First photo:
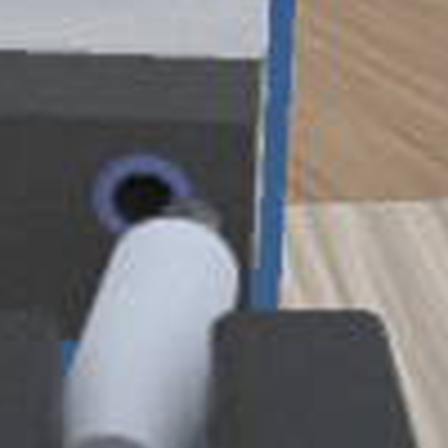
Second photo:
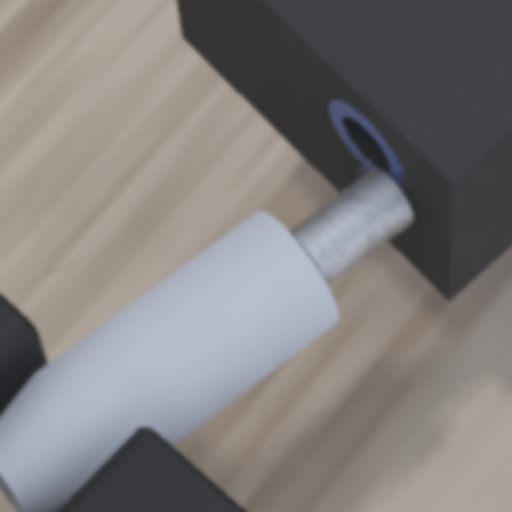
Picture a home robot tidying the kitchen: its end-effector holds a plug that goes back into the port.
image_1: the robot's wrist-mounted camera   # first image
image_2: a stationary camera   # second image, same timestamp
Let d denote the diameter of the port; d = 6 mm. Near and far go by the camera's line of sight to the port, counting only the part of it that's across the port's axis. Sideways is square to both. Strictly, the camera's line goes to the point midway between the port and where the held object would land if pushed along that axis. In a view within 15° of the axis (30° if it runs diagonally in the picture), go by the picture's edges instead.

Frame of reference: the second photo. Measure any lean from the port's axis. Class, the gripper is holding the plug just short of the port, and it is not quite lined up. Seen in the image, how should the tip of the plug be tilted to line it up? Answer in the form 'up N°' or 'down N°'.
up 4°

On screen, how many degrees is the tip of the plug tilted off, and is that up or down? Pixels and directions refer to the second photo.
4°, down
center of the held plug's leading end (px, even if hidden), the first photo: [191, 218]
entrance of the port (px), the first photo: [143, 200]
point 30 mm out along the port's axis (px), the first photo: [108, 377]
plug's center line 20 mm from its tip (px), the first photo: [158, 328]
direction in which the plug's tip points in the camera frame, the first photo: [0.17, -0.45, 0.88]
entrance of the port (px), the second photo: [366, 144]
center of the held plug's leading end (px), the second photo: [400, 190]
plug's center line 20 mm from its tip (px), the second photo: [209, 331]
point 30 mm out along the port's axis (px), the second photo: [91, 377]
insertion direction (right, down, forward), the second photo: [0.73, -0.58, 0.37]
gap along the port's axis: 0 mm
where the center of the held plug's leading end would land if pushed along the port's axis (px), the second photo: [403, 187]
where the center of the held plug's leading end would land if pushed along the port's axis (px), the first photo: [191, 217]
